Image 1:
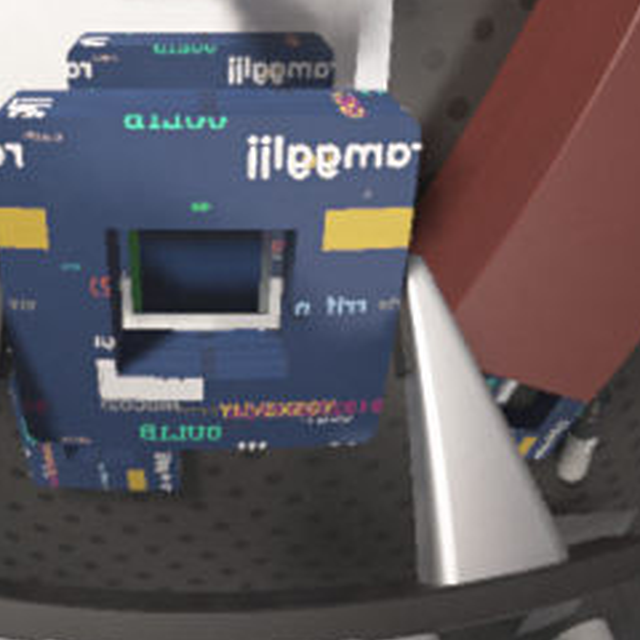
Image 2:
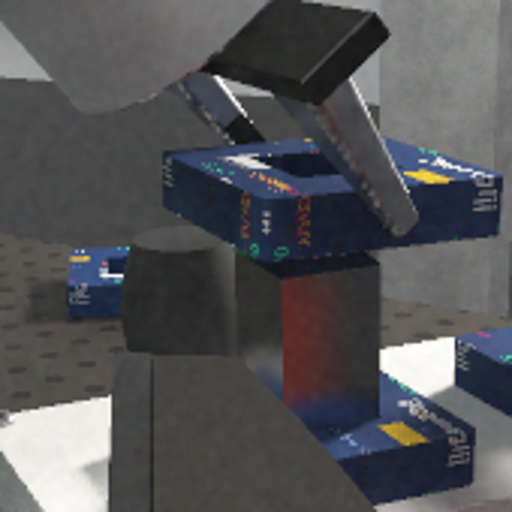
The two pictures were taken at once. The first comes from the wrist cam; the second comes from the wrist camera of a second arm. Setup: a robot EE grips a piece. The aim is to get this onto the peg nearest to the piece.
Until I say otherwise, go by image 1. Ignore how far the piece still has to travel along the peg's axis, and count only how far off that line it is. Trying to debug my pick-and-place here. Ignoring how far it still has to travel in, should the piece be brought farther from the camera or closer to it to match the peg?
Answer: Farther
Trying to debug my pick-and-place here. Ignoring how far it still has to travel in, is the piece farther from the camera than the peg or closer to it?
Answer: Closer
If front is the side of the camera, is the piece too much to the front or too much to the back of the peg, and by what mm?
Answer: Too much to the front, 4 mm.
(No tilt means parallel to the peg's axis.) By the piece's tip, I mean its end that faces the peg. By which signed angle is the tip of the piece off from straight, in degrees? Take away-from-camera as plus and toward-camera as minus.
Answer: +1.7°
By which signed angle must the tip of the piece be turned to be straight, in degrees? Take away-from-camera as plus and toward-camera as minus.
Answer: -1.7°
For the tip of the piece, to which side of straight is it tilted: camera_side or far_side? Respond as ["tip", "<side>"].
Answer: ["tip", "far_side"]
